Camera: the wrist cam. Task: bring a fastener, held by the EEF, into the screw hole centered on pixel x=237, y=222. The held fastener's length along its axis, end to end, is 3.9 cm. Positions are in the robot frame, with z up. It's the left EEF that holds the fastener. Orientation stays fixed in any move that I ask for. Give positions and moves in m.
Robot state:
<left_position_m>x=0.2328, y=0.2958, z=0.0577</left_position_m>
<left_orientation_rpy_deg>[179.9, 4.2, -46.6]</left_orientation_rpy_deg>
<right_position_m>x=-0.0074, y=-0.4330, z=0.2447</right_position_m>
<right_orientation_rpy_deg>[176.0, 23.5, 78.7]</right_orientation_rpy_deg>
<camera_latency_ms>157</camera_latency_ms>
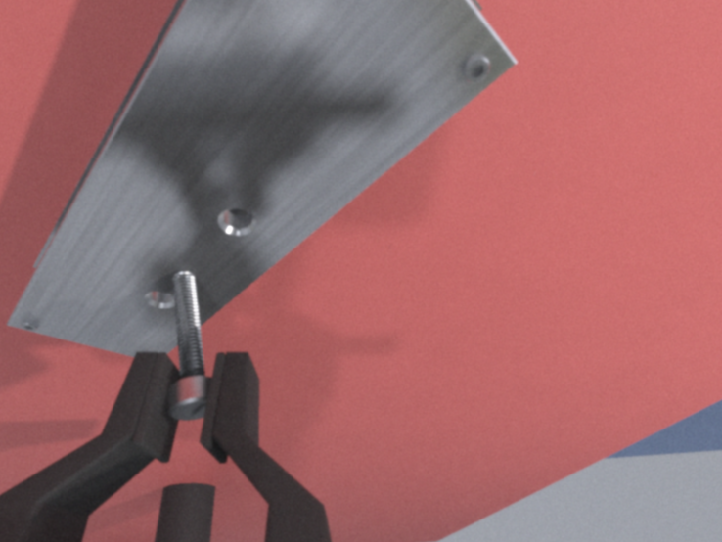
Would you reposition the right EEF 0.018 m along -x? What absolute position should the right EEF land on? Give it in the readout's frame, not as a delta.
x=-0.0254, y=-0.4330, z=0.2447

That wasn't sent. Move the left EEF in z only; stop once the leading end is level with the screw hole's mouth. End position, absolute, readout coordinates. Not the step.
x=0.2328, y=0.2958, z=0.0570

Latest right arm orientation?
[176.0, 23.5, 78.7]
